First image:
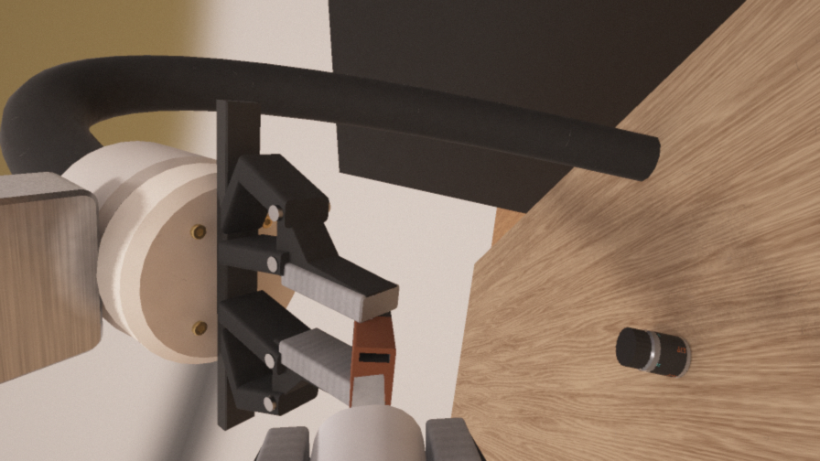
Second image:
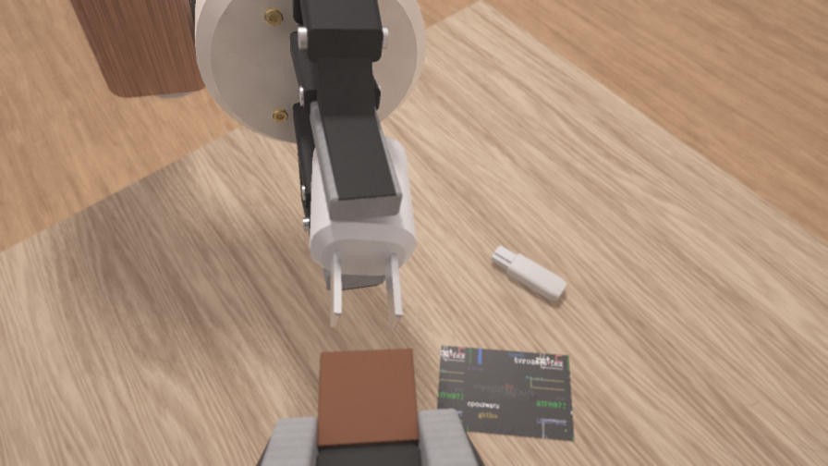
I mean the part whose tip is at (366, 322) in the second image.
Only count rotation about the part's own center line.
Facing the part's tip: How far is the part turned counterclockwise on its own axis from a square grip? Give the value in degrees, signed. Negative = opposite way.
-5
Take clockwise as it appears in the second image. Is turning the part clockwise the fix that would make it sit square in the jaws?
No
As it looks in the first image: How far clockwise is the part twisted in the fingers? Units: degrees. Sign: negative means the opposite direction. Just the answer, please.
-5
